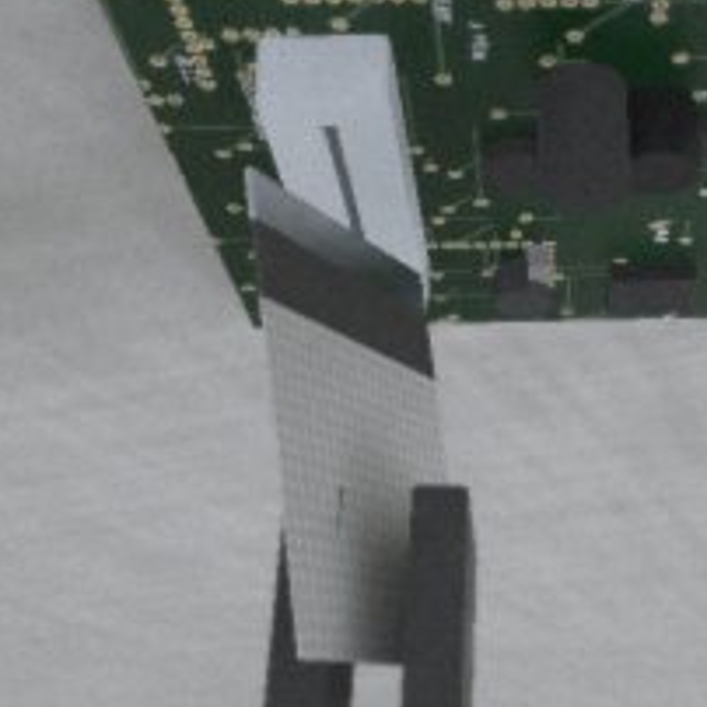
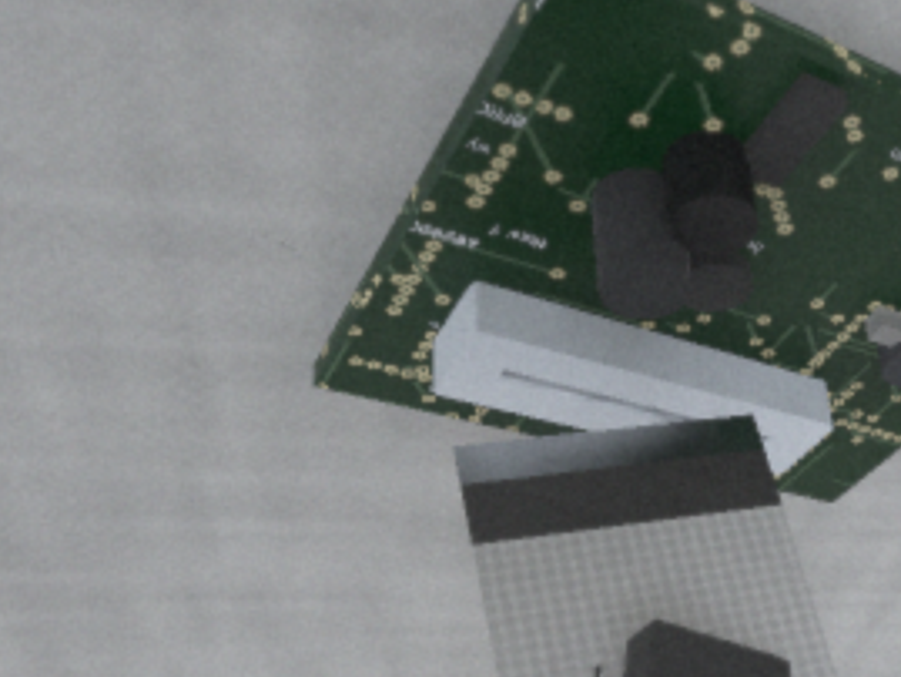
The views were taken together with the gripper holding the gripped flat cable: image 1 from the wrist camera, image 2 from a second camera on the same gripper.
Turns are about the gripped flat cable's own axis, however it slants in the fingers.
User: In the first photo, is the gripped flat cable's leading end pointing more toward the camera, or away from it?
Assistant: away
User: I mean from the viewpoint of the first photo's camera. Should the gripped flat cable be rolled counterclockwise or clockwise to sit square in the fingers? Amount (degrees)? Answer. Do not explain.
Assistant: 22 degrees clockwise
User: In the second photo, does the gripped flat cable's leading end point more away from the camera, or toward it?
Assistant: away
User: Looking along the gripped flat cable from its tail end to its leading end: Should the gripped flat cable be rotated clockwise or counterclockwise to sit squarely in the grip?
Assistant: clockwise
